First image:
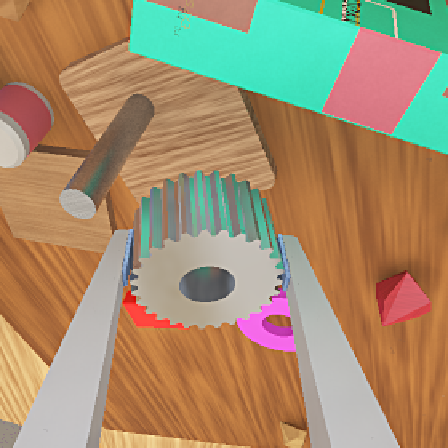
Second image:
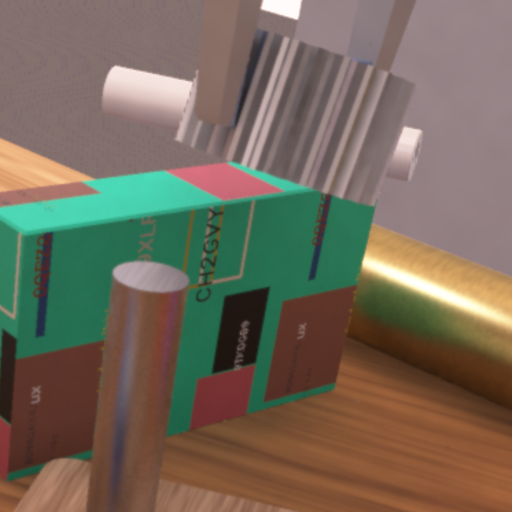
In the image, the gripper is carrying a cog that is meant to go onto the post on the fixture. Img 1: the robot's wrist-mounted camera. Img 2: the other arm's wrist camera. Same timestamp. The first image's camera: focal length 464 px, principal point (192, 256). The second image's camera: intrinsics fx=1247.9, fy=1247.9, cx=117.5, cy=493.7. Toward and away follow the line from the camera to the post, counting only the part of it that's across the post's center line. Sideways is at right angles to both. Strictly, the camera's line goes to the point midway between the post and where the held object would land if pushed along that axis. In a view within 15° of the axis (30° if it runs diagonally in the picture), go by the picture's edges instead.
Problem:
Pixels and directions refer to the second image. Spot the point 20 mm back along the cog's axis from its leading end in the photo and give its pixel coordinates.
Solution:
(313, 60)
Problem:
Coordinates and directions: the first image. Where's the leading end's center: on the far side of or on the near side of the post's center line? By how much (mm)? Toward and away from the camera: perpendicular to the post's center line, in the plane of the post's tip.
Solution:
near side, 24.4 mm
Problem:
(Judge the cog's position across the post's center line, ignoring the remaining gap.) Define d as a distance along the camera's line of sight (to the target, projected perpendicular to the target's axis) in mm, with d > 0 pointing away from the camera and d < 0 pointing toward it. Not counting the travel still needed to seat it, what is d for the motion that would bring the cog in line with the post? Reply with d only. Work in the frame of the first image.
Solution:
24.4
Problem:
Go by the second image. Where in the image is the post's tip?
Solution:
(151, 276)
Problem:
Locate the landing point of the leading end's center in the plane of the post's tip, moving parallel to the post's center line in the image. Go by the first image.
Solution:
(208, 208)
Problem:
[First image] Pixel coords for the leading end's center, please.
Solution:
(202, 225)
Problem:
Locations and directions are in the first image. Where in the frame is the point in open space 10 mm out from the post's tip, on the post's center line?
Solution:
(63, 225)
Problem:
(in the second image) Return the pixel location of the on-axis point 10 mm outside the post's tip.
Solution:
(159, 215)
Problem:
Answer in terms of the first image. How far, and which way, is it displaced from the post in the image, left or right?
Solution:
35.0 mm right
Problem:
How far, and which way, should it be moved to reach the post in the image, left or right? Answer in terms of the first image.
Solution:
35.0 mm left
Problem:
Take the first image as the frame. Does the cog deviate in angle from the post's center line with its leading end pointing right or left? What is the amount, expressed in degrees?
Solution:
left, 16 degrees
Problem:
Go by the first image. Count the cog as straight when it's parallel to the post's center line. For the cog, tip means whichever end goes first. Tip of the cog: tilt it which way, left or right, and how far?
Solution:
16° to the right
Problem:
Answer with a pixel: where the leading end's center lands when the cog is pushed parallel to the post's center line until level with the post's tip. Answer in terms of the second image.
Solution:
(267, 212)
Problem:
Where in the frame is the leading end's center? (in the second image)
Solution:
(274, 172)
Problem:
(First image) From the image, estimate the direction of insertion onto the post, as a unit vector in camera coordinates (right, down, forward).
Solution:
[0.25, -0.71, 0.66]
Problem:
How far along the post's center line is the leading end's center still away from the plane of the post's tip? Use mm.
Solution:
7.5 mm
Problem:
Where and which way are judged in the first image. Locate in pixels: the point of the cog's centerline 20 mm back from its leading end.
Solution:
(207, 281)
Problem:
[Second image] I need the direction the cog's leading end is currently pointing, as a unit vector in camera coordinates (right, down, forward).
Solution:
[-0.30, 0.90, 0.31]
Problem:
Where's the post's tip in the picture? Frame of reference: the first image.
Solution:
(77, 204)
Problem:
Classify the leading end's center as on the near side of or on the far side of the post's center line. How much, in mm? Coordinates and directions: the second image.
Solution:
far side, 38.8 mm
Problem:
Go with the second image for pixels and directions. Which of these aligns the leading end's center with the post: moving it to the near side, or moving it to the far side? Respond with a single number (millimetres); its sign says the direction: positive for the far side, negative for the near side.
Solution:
-38.8
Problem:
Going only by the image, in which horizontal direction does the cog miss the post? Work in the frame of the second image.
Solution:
Rightward
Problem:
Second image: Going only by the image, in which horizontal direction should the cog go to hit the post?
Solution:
Leftward
